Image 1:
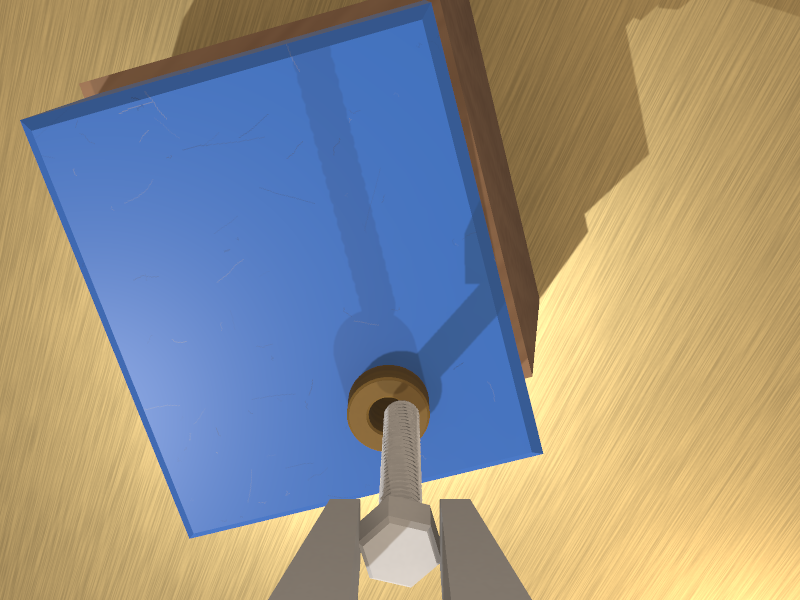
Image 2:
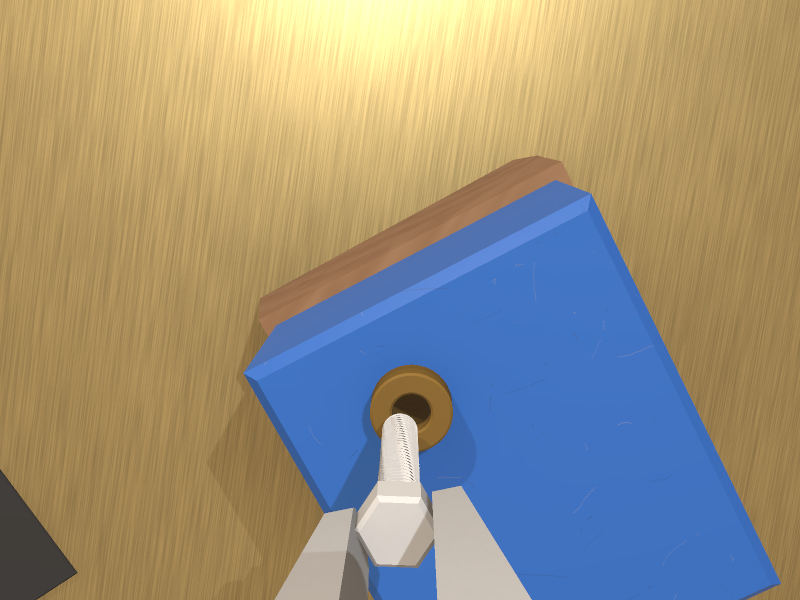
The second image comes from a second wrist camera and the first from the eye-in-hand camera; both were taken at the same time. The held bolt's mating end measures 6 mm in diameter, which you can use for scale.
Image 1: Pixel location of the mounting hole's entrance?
(388, 416)

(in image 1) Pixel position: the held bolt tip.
(401, 415)

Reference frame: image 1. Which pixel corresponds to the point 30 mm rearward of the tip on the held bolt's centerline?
(400, 516)

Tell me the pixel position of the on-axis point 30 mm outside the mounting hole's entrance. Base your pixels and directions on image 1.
(385, 514)

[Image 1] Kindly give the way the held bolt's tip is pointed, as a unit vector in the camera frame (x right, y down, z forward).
[0.01, -0.32, 0.95]

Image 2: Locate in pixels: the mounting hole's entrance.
(411, 413)

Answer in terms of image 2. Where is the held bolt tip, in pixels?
(400, 429)

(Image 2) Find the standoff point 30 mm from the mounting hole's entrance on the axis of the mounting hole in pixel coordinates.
(410, 483)

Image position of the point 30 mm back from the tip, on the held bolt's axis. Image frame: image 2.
(398, 504)

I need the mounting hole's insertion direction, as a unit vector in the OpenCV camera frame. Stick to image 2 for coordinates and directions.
[0.02, -0.19, 0.98]

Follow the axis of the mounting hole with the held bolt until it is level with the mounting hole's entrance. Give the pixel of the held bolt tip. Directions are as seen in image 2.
(400, 424)

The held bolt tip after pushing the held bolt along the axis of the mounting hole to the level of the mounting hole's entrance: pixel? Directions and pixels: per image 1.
(401, 408)

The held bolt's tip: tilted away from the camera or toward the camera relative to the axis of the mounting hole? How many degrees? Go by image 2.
0.0°

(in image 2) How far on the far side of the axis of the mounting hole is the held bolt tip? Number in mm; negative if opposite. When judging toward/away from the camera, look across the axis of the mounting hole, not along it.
1.9

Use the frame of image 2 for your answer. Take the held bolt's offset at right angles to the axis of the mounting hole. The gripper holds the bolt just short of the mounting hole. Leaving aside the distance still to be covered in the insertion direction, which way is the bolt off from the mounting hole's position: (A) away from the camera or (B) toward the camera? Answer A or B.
A

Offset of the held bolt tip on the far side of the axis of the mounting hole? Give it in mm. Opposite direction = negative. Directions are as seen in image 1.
-1.5

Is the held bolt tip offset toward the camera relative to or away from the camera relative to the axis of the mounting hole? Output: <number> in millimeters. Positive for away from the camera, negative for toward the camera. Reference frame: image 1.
-1.5
